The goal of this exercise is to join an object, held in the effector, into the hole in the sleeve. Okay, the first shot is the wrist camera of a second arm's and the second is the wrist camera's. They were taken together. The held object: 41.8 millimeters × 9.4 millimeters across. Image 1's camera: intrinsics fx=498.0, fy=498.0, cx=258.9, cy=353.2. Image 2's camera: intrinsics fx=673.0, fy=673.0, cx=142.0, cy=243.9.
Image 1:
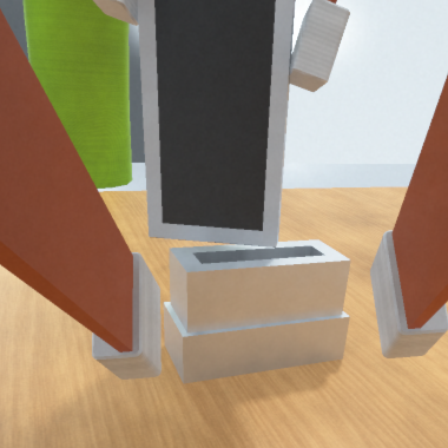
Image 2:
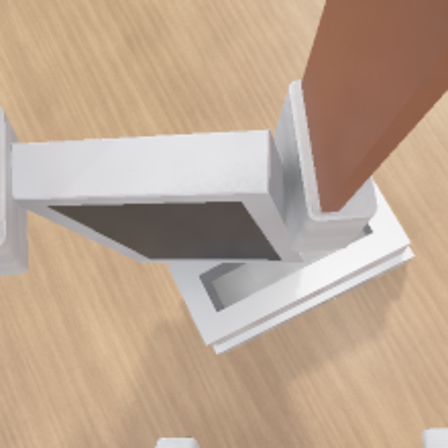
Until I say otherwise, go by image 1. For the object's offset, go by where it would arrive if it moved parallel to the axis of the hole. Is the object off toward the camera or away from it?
away

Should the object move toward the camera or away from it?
toward

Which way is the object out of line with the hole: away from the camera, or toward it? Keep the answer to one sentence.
It is out of line away from the camera.

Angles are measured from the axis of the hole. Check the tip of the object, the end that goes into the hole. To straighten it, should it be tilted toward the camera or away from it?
Away from it

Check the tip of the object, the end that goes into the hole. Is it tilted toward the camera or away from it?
Toward the camera

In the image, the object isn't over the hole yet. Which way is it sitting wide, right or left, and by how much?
Left, 15 mm

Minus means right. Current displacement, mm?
15 mm
